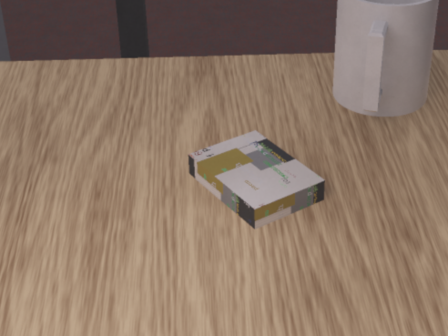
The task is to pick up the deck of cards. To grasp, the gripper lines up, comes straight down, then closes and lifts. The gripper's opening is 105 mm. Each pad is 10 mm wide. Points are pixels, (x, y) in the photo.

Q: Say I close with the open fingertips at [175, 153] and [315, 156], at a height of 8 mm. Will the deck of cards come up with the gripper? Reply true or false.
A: false
